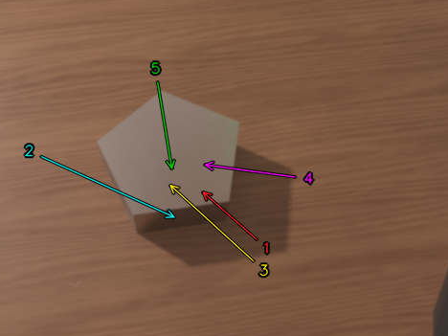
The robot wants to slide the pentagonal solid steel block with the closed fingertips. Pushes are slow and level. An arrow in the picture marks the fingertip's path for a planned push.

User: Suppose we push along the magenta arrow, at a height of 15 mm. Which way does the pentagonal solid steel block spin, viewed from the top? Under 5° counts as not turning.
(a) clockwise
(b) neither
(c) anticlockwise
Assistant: b

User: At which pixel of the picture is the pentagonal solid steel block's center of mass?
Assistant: (172, 162)
